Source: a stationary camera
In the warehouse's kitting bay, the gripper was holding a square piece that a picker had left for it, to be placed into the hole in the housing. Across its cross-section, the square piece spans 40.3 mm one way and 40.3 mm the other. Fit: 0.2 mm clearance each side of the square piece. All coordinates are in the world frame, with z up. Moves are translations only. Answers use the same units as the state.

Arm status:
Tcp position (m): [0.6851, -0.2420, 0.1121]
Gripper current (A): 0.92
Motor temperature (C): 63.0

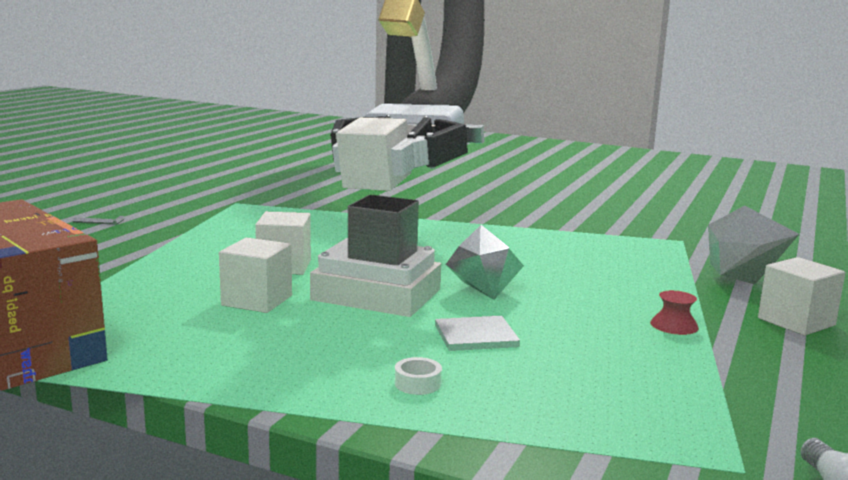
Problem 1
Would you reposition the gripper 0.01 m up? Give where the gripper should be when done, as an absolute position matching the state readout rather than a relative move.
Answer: [0.6851, -0.2420, 0.1221]

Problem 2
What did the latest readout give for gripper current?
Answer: 0.92 A
